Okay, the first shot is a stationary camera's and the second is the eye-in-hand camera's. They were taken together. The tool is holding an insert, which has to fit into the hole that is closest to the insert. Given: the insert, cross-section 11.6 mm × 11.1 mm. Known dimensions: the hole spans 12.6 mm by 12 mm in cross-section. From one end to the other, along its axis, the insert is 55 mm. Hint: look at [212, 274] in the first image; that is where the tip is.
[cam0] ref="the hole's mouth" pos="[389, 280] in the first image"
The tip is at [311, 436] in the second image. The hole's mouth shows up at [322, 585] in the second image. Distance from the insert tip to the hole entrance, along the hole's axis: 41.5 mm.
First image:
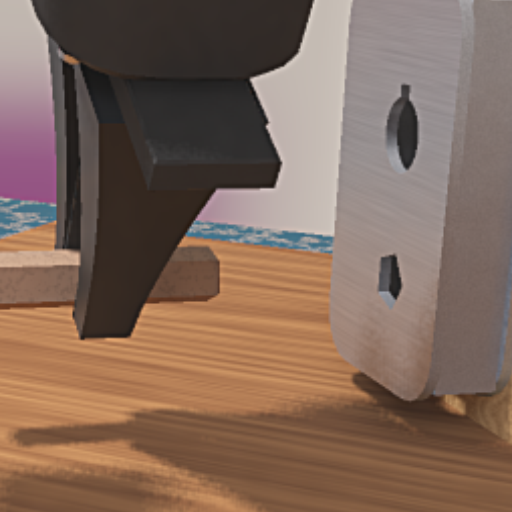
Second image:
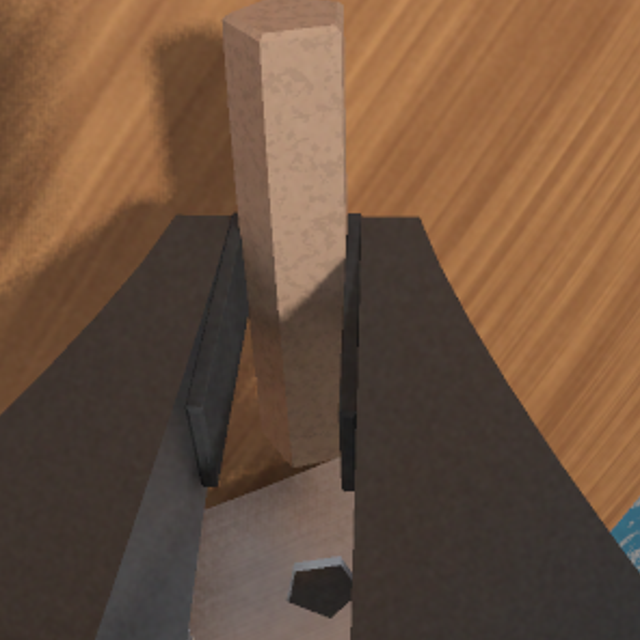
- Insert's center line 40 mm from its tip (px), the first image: [26, 281]
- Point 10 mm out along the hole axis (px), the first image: [347, 281]
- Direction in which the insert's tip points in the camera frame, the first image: [0.96, -0.07, 0.29]
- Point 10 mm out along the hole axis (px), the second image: [320, 552]
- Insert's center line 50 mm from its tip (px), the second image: [290, 67]
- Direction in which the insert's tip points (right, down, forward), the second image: [0.00, 0.90, 0.44]
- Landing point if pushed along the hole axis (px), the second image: [324, 601]
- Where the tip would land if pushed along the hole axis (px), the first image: [393, 268]
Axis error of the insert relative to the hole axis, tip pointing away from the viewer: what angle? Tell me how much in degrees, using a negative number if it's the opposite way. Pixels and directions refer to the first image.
0
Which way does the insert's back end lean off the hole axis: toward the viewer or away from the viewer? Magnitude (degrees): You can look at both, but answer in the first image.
0°
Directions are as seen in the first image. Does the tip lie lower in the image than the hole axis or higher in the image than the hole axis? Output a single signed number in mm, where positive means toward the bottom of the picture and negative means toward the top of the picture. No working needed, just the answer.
-2.6
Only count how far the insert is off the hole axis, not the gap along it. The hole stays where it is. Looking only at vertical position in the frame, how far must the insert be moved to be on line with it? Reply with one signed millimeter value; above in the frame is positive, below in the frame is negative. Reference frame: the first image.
-2.6 mm
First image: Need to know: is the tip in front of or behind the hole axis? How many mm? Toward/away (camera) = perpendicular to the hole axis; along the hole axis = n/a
In front, 2.0 mm
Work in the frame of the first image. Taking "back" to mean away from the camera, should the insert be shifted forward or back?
back
